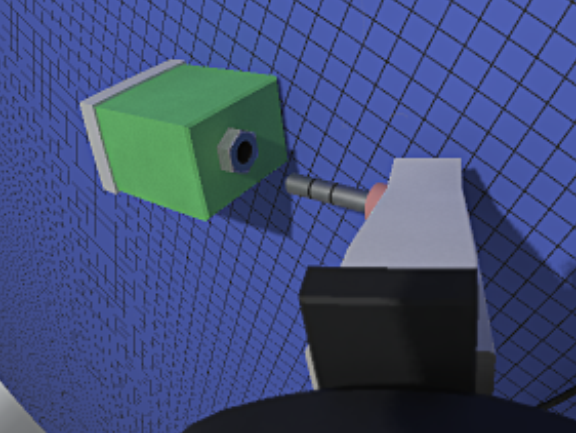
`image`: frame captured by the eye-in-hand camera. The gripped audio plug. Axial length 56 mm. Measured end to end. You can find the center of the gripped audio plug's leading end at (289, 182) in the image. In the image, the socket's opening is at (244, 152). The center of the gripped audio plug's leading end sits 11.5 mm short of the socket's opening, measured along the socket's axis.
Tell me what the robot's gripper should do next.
Shift the gripped audio plug 5 mm toward the top of the picture and 10 mm to the near side. Then slide it straight in.
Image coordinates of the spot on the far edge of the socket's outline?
(251, 154)
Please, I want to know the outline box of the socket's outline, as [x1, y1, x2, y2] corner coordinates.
[236, 140, 252, 164]
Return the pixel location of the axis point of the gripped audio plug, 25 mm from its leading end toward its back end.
(360, 200)
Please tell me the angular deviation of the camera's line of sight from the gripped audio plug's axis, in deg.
54°
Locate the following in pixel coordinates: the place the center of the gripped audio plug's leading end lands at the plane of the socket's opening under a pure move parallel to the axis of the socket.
(261, 175)
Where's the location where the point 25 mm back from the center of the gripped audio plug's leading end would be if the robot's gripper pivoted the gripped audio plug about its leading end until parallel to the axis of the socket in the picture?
(360, 200)
